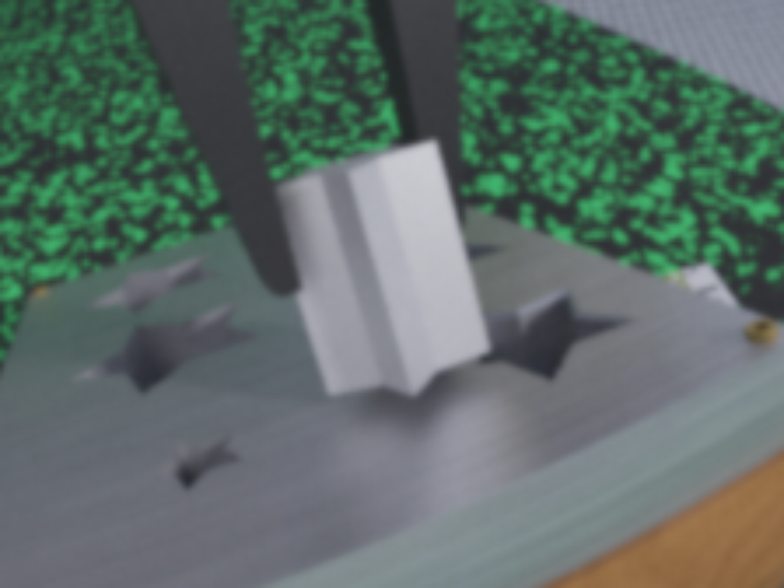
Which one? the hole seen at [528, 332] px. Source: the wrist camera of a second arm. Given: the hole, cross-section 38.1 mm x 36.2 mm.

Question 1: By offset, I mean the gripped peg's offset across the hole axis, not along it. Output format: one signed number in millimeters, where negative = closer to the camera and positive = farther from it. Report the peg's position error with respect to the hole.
-8.5

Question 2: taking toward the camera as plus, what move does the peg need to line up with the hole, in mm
-8.5 mm

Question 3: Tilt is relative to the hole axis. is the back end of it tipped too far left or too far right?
left

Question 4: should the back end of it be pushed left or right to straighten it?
right

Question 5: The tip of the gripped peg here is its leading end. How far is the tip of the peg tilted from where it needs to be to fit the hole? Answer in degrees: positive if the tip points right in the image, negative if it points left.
+2°

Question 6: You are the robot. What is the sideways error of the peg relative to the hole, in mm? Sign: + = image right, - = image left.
-24.2 mm

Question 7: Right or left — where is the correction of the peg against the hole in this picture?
Right

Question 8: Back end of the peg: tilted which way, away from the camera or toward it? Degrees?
Away from the camera, 5°

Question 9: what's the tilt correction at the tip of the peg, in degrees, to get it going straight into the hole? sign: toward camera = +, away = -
-5°
